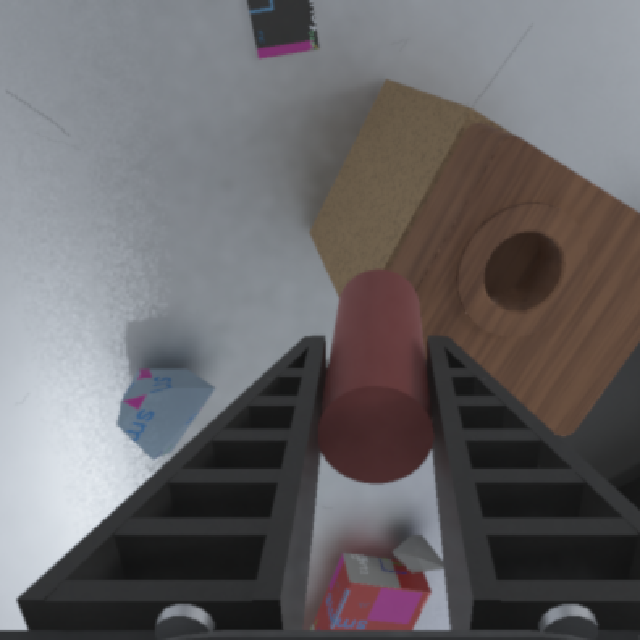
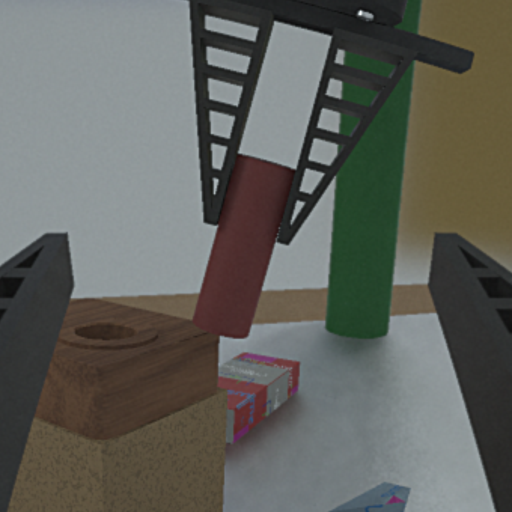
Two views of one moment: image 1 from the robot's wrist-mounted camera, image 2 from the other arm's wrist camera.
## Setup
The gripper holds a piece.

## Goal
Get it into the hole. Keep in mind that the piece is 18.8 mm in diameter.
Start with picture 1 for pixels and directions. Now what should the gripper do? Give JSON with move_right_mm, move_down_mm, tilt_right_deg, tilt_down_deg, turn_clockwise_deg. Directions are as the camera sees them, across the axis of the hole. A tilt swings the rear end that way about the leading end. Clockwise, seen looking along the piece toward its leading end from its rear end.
{"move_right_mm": 36.4, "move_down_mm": -5.0, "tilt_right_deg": 13, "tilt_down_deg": 0, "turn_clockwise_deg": 0}
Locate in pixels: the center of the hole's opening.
[524, 273]
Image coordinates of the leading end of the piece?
[378, 308]
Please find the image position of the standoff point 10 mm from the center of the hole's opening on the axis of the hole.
[541, 287]
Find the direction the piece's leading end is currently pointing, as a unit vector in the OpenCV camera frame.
[0.01, -0.48, 0.88]
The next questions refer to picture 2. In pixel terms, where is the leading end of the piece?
[220, 327]
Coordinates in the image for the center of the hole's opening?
[105, 330]
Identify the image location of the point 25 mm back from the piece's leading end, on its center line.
[241, 253]
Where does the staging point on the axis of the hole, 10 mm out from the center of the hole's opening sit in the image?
[105, 300]
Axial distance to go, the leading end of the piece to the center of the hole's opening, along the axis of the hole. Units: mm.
2.2 mm
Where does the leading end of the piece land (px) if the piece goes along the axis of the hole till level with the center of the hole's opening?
[220, 334]
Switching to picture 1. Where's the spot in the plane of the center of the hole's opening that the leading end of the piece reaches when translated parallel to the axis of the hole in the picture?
[376, 304]
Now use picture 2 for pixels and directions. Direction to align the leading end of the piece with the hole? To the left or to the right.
Left
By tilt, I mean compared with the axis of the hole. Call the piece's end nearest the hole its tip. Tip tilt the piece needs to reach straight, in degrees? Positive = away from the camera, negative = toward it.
-2°
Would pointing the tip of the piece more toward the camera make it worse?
No
